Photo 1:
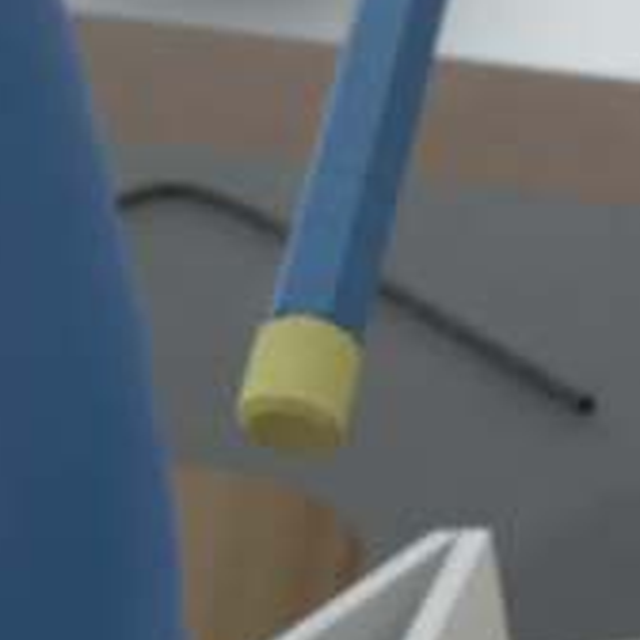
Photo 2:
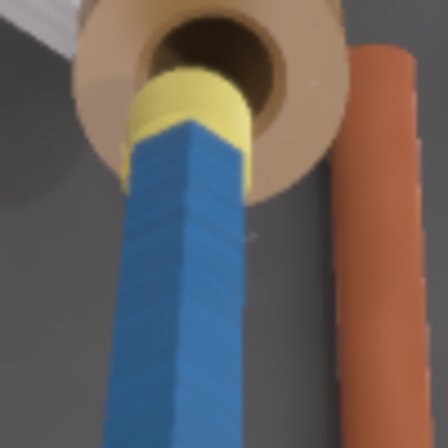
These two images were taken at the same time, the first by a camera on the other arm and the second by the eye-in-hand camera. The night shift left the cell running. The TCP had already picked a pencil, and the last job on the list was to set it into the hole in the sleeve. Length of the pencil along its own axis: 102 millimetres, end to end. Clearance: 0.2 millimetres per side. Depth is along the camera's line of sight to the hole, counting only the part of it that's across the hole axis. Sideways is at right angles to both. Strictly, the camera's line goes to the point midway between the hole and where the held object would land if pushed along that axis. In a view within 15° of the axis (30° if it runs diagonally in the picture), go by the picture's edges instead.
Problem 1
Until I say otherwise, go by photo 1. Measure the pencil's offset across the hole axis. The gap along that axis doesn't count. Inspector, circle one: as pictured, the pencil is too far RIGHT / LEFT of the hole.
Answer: Right
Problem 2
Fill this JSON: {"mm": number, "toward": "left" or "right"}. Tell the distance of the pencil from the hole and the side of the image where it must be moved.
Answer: {"mm": 2, "toward": "left"}
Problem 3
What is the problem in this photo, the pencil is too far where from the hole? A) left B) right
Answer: B
